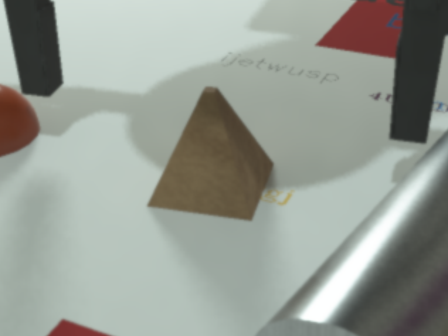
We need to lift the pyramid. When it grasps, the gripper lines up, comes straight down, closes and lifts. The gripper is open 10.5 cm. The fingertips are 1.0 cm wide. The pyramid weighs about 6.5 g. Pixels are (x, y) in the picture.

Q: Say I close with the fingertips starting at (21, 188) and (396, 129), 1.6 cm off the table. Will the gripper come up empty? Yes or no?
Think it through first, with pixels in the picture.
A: Way in: clear.
The fingers overlap it by 0.5 cm from their tips.
They meet a corner or a slope.
That's too steep for friction to hold.
Answer: Yes
